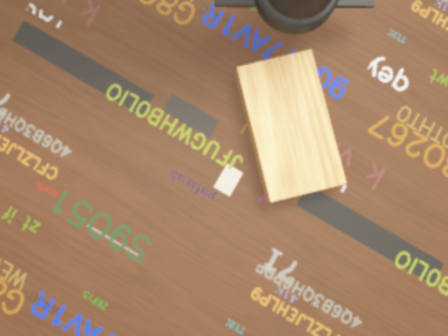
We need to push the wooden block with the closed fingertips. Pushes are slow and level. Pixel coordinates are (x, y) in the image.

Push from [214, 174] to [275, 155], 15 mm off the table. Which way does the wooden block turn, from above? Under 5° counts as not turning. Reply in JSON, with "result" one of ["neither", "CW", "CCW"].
{"result": "CCW"}
